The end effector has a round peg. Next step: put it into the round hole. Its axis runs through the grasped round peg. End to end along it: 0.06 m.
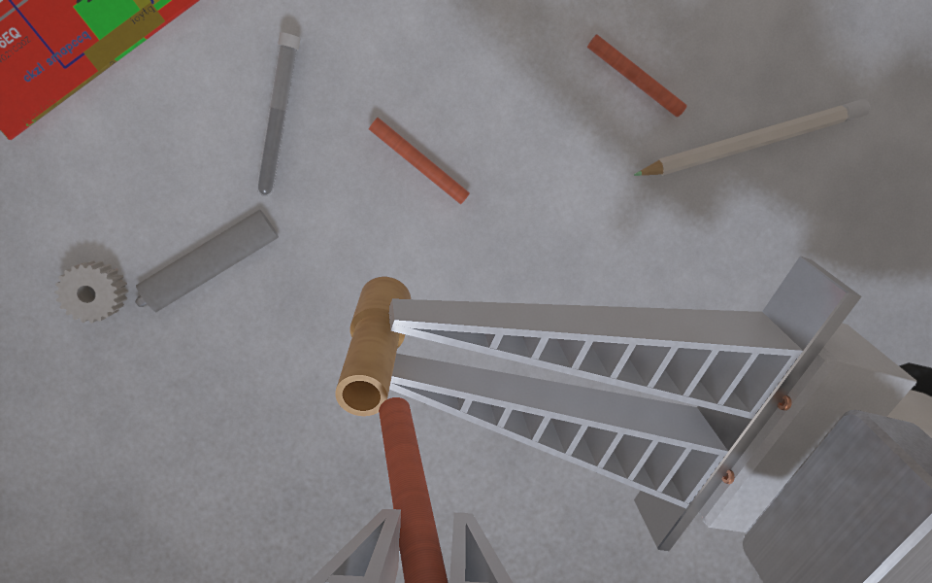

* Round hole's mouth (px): [361, 396]
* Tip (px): [394, 409]
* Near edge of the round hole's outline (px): [364, 381]
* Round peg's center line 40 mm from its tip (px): [419, 544]
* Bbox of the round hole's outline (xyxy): [342, 380, 380, 410]
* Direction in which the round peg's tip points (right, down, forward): [-0.22, -0.49, 0.85]
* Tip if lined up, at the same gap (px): [358, 406]
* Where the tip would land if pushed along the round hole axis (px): [396, 398]
